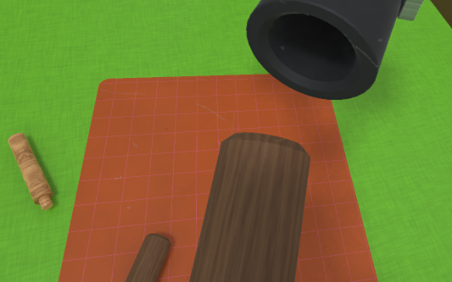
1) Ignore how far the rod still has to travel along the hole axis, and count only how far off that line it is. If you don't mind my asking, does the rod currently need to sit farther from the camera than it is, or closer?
closer
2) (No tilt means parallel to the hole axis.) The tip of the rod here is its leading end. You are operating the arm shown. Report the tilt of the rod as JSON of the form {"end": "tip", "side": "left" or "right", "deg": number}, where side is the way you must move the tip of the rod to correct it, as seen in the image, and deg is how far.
{"end": "tip", "side": "right", "deg": 17}
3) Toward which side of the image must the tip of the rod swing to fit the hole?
Right
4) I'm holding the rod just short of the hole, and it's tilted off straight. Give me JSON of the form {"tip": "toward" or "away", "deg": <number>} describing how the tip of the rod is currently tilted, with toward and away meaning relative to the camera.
{"tip": "toward", "deg": 14}
